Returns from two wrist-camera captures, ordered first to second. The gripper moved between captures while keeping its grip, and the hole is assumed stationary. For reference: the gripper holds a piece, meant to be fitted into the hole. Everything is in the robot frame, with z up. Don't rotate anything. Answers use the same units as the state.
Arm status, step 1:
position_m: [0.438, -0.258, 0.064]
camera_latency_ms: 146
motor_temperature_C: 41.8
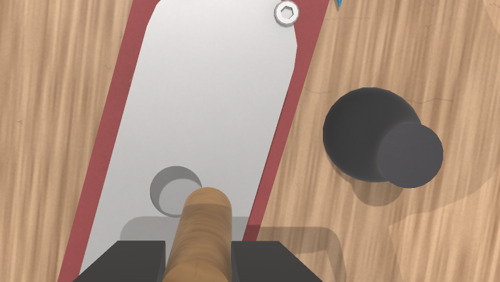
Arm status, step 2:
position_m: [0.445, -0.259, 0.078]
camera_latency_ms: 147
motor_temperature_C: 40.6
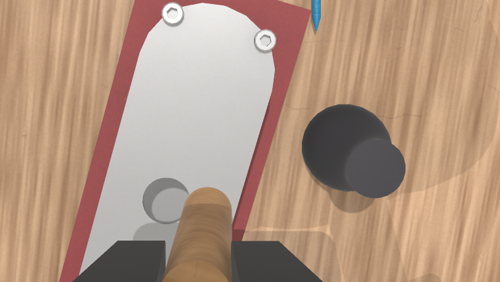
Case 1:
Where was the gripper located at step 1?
[0.438, -0.258, 0.064]

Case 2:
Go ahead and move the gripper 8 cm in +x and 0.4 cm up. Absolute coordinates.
[0.525, -0.259, 0.082]
